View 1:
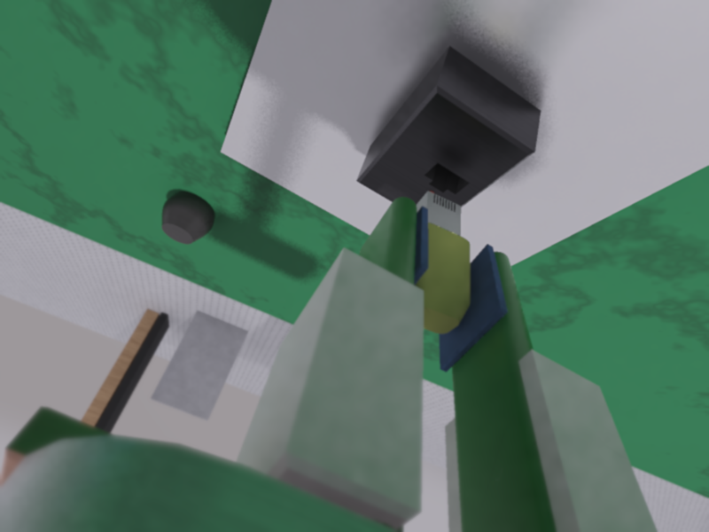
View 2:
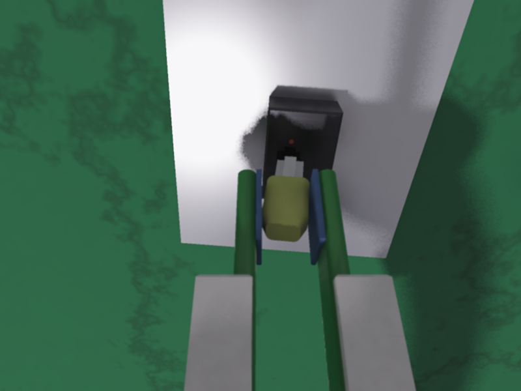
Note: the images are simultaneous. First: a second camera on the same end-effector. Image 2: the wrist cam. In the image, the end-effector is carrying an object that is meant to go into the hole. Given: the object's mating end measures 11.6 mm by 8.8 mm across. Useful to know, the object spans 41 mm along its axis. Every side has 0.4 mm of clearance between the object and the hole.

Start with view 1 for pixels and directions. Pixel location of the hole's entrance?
[446, 179]
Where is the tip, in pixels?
[438, 204]
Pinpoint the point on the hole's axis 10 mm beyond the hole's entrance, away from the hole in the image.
[440, 202]
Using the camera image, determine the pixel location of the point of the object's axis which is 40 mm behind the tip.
[431, 315]
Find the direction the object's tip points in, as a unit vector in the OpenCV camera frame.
[0.15, -0.79, 0.60]
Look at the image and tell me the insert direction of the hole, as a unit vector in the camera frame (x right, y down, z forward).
[0.29, -0.82, 0.50]
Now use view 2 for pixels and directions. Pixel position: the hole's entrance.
[289, 158]
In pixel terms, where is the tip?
[290, 166]
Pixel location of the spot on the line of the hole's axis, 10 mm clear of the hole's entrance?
[290, 167]
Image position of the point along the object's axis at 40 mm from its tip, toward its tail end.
[283, 229]
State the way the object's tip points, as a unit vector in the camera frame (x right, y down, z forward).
[0.13, -0.65, 0.75]
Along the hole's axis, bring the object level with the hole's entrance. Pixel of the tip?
[289, 156]
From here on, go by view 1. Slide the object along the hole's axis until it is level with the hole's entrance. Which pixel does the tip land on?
[445, 180]
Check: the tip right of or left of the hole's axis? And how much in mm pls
0 mm
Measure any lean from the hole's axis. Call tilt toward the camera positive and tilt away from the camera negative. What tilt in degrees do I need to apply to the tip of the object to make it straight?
+6°
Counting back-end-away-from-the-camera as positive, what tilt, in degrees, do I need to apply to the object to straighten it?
6 degrees
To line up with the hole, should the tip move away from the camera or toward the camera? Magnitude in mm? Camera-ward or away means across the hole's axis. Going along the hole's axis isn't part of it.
toward, 1 mm
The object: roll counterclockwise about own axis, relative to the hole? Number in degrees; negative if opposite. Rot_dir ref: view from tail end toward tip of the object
4
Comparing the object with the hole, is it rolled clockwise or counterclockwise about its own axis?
counterclockwise
